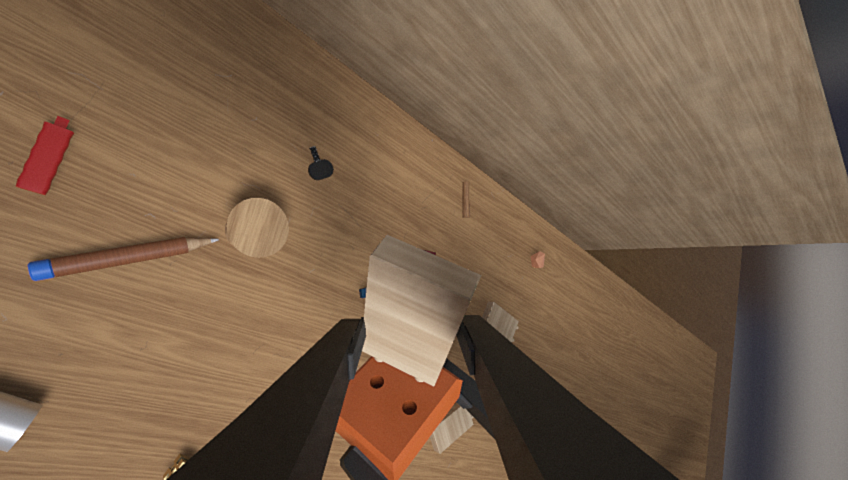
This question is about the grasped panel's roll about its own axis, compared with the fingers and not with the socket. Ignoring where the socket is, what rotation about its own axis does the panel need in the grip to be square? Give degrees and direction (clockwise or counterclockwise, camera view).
26° counterclockwise
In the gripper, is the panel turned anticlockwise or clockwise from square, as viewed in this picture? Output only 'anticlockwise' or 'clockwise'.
clockwise
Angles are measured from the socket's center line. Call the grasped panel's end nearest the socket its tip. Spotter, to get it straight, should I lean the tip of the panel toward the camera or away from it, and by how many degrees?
Toward the camera, 3°
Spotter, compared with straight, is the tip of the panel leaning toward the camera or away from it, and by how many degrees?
Away from the camera, 3°
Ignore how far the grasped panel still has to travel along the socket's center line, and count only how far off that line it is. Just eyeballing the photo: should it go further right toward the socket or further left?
It should go further left.
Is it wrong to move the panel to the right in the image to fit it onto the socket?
Yes
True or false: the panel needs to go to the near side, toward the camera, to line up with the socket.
True
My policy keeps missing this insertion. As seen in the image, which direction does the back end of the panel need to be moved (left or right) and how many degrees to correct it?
Left, 7 degrees
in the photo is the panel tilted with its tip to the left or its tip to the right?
left
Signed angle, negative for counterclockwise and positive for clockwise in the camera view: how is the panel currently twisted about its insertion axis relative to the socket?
-14°
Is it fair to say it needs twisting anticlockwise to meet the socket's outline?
No
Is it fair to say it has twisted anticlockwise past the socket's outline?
Yes
